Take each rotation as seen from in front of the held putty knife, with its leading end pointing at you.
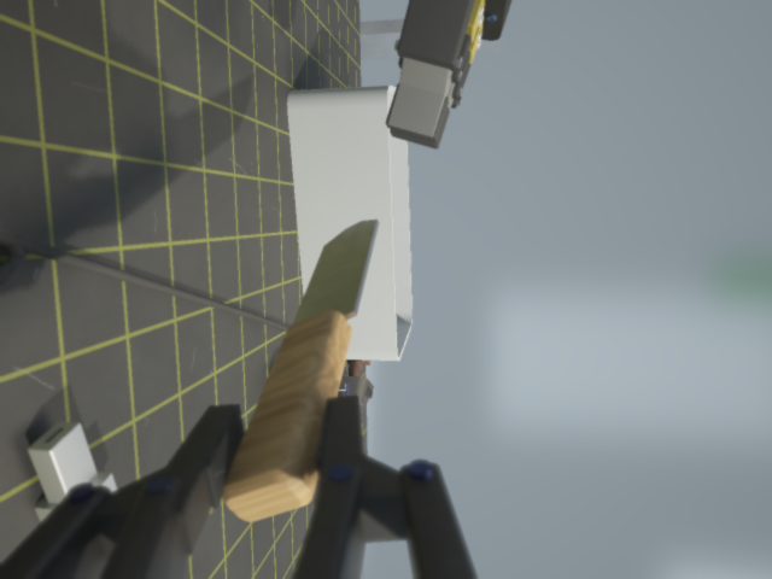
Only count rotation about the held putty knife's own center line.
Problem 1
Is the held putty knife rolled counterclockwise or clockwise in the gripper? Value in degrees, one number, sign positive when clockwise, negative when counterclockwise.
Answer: 26.6
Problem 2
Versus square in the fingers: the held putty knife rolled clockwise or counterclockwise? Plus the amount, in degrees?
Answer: clockwise, 26.6 degrees
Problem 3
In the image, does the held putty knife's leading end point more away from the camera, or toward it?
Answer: away
